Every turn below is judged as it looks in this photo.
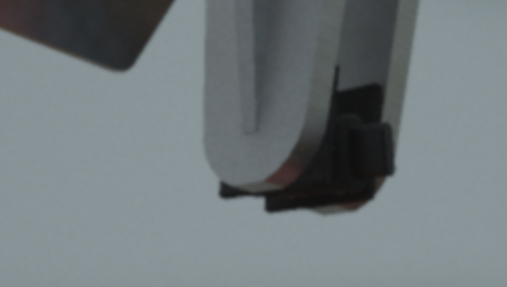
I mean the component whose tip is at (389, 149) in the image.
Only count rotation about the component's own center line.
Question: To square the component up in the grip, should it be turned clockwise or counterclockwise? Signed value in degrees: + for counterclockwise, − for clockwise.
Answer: -16
